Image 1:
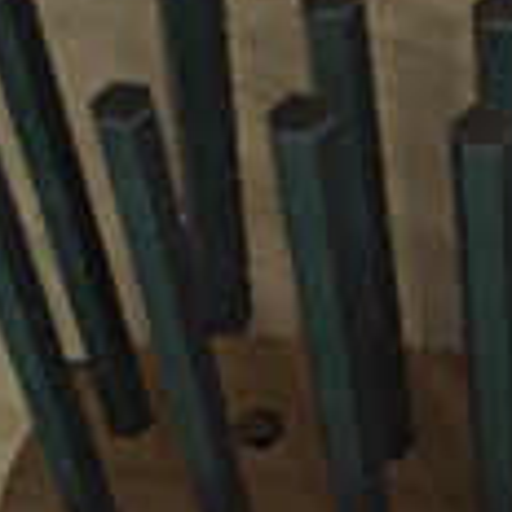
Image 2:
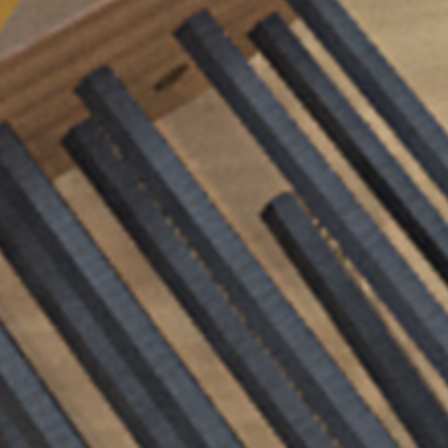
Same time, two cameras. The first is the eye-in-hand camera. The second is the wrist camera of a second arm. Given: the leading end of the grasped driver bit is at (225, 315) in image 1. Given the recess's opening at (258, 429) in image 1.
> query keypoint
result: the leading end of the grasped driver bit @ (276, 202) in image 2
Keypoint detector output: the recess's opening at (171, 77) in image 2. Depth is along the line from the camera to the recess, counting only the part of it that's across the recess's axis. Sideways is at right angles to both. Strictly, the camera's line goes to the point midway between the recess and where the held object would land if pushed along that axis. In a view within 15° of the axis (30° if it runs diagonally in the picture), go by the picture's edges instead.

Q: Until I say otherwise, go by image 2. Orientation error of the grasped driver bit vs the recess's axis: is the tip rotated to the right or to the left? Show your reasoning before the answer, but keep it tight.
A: Tip at (276, 202)
30 mm back along its center line: (429, 423)
If it were straight, that would be at (443, 418)
The difference has a component of 15.0 px to the left
At about 9.4 px/mm, that's 15.0 / 9.4 = 1.6 mm
Its back end leans asin(1.6 / 30) = 3° that way, so its tip points to the right
So: right

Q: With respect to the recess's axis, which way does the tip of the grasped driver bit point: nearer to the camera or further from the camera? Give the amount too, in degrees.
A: further, 5°

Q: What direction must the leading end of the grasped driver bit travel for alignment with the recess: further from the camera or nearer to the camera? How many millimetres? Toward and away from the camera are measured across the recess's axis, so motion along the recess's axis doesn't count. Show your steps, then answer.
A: Image 2: tip at (276, 202), recess at (171, 77)
Image 1: tip at (225, 315), recess at (258, 429)
Let g be the gap along the axis, d the offset away from image 2's camera, and s the offset to the right in image 2
s ≈ 0.7 mm
In image 2 it looks 18.4 mm out along the axis: 0.95 g + 0.3 d = 18.4
In image 1 it looks 11.0 mm out along the axis: 0.56 g + 0.83 d - 0.04 s = 11.0
Solving: g = 19.3 mm, d = 0.3 mm
So: nearer, 0.3 mm

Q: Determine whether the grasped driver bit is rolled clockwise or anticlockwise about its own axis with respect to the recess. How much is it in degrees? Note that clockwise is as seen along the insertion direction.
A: anticlockwise, 5°

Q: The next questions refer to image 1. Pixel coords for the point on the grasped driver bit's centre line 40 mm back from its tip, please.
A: (195, 40)

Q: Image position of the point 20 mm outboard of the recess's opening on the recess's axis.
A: (232, 310)

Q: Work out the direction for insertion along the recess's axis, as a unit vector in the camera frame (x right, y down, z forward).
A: [0.04, 0.69, 0.72]

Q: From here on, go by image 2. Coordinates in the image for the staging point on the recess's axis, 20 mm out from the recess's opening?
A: (275, 211)

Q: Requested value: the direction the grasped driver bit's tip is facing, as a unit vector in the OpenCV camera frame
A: [-0.46, -0.78, 0.42]

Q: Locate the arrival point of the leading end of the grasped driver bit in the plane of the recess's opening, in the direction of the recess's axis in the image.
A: (176, 74)

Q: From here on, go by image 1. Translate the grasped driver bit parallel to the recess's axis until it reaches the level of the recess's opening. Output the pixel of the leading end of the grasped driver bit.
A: (250, 428)

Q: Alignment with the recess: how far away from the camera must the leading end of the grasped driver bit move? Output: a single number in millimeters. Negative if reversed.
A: -0.3

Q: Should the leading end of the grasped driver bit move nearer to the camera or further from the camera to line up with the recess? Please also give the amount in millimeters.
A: nearer, 0.3 mm
